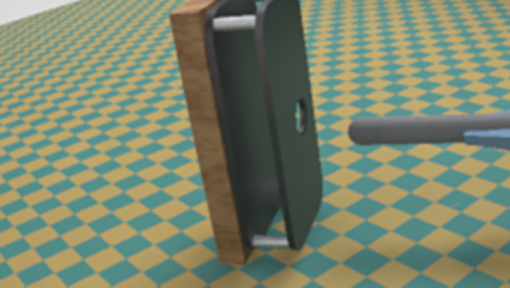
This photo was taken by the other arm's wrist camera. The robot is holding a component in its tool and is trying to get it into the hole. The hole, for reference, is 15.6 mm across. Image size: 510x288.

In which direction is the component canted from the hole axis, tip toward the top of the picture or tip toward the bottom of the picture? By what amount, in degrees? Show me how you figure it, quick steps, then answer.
Tip at (348, 131)
50 mm back along its center line: (464, 128)
If it were straight, that would be at (464, 130)
The difference has a component of 1.7 px toward the top of the picture
At about 2.38 px/mm, that's 1.7 / 2.38 = 0.7 mm
Its rear end leans asin(0.7 / 50) = 1° that way, so its tip points toward the bottom of the picture
So: Down, 1°
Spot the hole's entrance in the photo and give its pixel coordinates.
(302, 115)
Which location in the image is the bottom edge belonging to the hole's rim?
(302, 133)
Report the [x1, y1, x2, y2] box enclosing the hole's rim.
[297, 97, 306, 133]
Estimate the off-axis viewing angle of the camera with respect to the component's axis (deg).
79°
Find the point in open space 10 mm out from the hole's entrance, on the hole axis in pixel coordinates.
(324, 115)
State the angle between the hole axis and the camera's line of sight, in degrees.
74°
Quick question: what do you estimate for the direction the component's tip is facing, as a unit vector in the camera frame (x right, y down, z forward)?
[-0.96, 0.03, 0.29]
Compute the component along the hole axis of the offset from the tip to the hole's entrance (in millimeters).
20.0 mm
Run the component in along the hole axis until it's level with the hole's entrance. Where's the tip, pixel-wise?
(303, 132)
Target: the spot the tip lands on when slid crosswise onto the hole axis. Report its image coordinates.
(346, 114)
